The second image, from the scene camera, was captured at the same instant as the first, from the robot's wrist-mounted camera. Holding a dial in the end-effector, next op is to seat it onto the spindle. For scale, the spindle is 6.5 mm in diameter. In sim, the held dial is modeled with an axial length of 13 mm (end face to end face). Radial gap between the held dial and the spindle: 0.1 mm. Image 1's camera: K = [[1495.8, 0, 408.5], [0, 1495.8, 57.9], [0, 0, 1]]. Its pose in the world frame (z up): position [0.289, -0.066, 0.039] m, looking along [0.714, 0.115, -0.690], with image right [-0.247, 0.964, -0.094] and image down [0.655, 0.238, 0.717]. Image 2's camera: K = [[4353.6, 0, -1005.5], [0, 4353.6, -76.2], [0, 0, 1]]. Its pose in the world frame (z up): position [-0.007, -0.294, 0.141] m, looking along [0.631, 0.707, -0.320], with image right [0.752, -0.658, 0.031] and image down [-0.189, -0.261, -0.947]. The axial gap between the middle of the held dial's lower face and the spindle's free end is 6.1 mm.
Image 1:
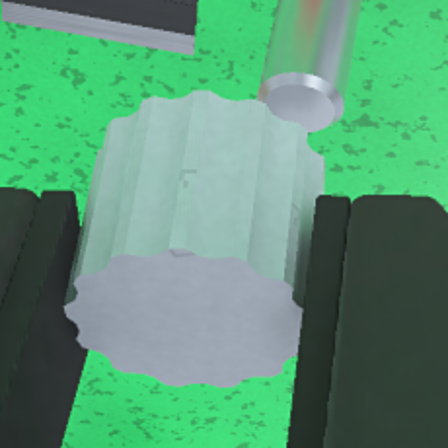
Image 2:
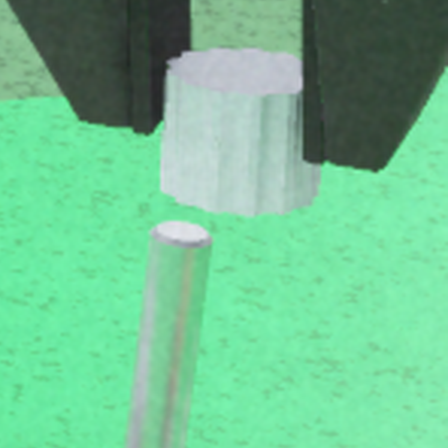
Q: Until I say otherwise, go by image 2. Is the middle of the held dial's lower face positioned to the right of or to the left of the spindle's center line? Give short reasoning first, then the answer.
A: Leading end at (238, 189), spindle at (182, 230)
Gap along the axis ≈ 6.1 mm
Pushed straight on, it lands at (231, 243)
Its miss has a component of 50.4 px to the right
Scale that way ≈ 9.86 px/mm
Offset = 50.4 / 9.86 = 5.1 mm
So: Right

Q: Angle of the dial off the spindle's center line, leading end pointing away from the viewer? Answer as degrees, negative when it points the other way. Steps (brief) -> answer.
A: Leading end at (238, 189)
10 mm back along its center line: (244, 99)
If it were straight, that would be at (250, 100)
The difference has a component of 0.8 px away from the viewer
At about 3.22 px/mm, that's 0.8 / 3.22 = 0.2 mm
Its back end leans asin(0.2 / 10) = 1° that way, so its leading end points toward the viewer
So: -1

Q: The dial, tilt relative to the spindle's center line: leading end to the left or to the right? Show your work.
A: Leading end at (238, 189)
10 mm back along its center line: (244, 99)
If it were straight, that would be at (250, 100)
The difference has a component of 6.5 px to the left
At about 10.01 px/mm, that's 6.5 / 10.01 = 0.6 mm
Its back end leans asin(0.6 / 10) = 3° that way, so its leading end points to the right
So: Right

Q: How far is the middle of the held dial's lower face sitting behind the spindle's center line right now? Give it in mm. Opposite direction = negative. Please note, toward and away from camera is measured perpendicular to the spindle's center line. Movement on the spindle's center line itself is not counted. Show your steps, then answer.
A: Image 2: leading end at (238, 189), spindle at (182, 230)
Image 1: leading end at (212, 167), spindle at (299, 108)
Let g be the gap along the axis, d the offset away from image 2's camera, and s the offset to the right in image 2
s ≈ 5.1 mm
In image 2 it looks 5.1 mm out along the axis: 0.93 g + 0.36 d = 5.1
In image 1 it looks -5.2 mm across the axis (right is positive): 0.46 d - 0.89 s = -5.2
Solving: g = 6.0 mm, d = -1.4 mm
So: -1.4
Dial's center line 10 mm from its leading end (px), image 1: (195, 283)
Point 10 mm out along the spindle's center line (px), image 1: (278, 216)
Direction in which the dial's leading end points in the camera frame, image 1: [0.02, -0.72, 0.69]
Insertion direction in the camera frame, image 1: [0.09, -0.72, 0.69]
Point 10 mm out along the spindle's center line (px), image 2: (193, 143)
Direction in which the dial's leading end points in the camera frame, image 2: [0.02, 0.96, 0.28]
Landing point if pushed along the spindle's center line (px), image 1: (227, 104)

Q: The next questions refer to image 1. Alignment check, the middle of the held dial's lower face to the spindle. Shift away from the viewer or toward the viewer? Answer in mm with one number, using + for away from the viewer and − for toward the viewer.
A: -1.2

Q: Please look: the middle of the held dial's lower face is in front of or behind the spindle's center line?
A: Behind
